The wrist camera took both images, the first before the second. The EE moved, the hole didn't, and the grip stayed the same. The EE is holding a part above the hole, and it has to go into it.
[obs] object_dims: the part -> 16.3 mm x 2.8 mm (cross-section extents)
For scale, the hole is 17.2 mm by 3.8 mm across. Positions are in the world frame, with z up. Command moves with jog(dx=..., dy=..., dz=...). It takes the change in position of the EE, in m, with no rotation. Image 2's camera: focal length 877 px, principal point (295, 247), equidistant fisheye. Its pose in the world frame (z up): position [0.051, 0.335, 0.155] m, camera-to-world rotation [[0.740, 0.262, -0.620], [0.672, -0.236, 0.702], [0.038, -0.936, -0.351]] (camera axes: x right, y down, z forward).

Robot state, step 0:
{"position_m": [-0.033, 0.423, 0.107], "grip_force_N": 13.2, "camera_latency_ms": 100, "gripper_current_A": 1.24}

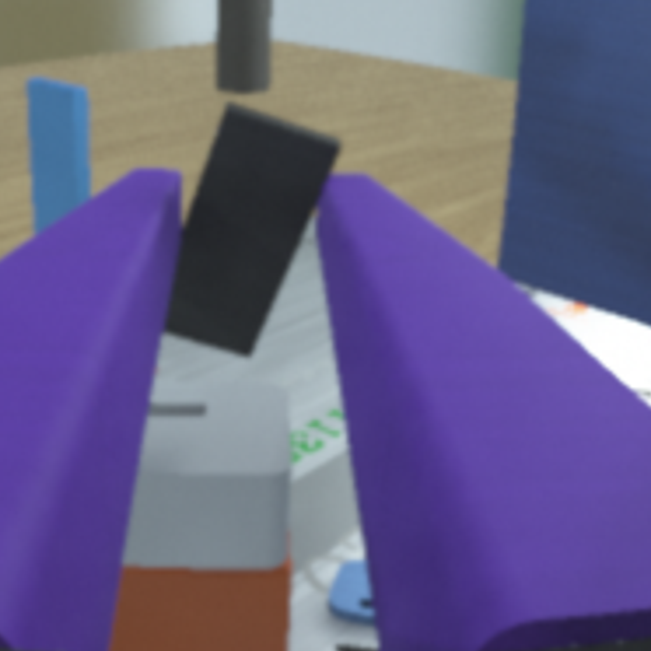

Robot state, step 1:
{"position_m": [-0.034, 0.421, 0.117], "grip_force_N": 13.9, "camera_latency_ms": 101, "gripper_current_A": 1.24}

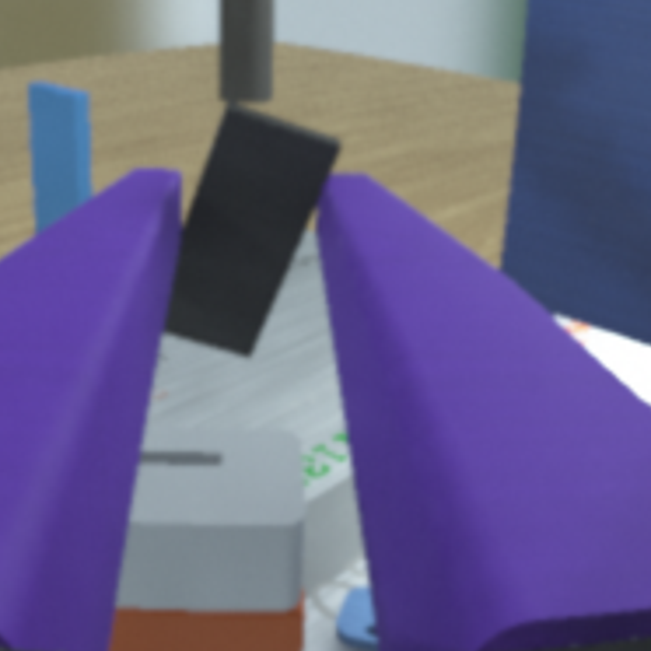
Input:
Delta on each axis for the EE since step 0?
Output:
[-0.001, -0.002, 0.010]

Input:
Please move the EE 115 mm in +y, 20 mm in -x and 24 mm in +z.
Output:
jog(dx=-0.020, dy=0.115, dz=0.024)
